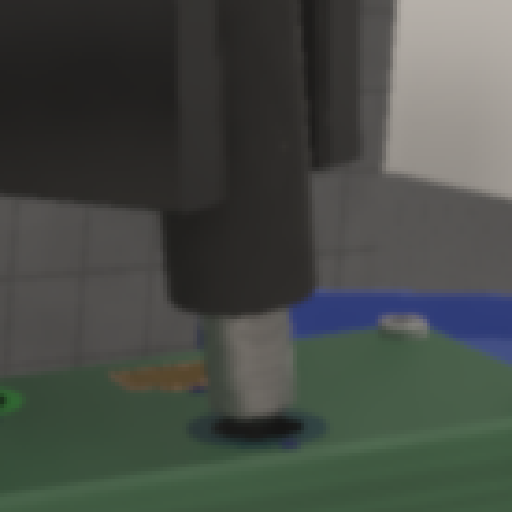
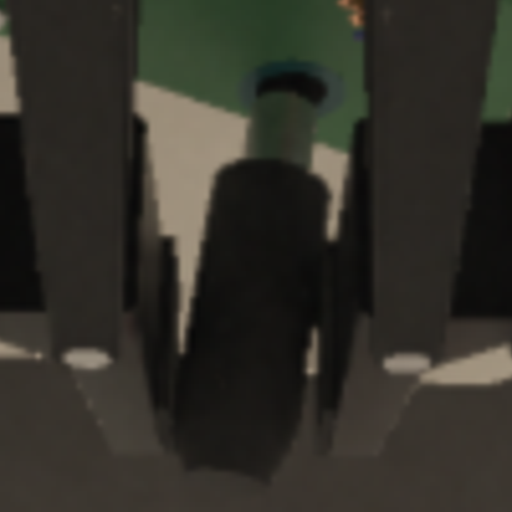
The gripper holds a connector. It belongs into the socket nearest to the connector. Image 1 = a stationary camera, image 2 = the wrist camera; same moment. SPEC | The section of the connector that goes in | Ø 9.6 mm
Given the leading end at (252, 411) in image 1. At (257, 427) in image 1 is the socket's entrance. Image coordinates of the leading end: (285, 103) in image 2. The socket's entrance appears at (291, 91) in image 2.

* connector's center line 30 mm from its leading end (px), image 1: (230, 145)
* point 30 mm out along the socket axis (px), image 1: (253, 154)
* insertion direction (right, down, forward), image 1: [0.02, 0.99, 0.15]
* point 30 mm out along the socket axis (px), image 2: (292, 283)
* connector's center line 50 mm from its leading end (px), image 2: (231, 442)
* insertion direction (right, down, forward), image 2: [0.01, -0.93, 0.37]
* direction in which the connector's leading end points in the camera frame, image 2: [0.14, -0.92, 0.35]
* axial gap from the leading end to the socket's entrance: 2.0 mm
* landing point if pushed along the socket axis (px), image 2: (285, 91)
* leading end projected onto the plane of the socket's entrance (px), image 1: (253, 429)
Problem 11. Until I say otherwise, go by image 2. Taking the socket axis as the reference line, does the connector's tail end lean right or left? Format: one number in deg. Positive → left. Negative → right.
8
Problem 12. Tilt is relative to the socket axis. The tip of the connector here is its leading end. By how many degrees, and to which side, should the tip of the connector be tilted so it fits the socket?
8° to the left
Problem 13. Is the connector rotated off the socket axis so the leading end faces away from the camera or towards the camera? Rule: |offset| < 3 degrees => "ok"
ok
